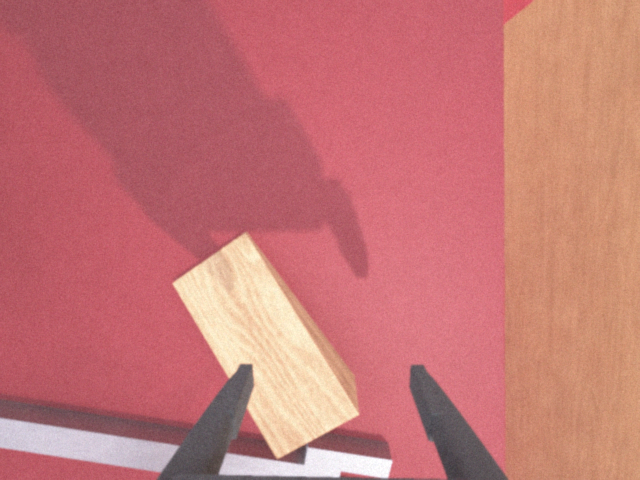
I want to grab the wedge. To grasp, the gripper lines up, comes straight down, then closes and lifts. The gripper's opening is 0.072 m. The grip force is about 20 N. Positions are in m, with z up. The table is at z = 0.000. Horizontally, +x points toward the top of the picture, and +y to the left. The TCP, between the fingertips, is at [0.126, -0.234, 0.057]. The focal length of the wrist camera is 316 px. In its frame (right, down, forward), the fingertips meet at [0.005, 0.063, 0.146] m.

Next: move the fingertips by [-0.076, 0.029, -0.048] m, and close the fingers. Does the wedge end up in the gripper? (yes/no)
no

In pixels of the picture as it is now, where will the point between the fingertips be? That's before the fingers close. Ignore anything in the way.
[286, 427]
